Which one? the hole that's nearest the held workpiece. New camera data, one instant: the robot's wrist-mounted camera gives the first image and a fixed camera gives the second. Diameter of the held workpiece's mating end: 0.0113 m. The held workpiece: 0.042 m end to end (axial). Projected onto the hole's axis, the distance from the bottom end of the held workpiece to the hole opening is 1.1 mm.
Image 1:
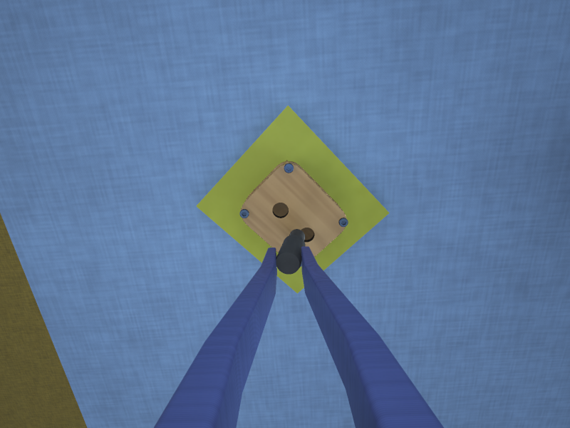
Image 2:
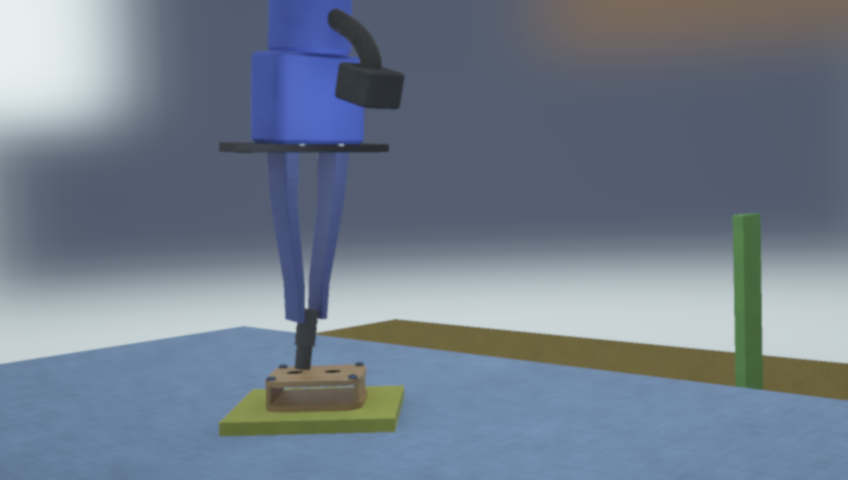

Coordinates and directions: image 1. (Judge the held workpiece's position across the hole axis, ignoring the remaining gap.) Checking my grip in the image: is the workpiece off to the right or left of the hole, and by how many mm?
Left, 7 mm
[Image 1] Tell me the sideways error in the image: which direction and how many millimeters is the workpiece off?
Left, 7 mm
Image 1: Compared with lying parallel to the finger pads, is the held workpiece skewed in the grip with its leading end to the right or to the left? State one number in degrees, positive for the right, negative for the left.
10
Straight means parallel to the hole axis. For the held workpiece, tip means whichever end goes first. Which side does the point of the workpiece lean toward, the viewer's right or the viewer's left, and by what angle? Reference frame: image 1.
The viewer's right, 10°
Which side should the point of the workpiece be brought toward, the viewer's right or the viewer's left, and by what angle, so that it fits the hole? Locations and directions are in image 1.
The viewer's left, 10°
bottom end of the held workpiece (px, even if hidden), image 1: [297, 236]
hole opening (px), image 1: [306, 234]
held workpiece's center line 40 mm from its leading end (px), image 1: [288, 261]
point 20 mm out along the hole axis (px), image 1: [309, 246]
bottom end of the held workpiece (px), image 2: [302, 369]
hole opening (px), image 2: [294, 372]
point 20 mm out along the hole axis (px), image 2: [293, 343]
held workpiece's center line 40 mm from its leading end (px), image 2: [308, 312]
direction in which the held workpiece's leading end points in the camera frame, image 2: [-0.09, 0.99, -0.06]
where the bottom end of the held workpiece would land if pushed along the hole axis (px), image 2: [302, 370]
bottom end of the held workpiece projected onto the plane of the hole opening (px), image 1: [297, 235]
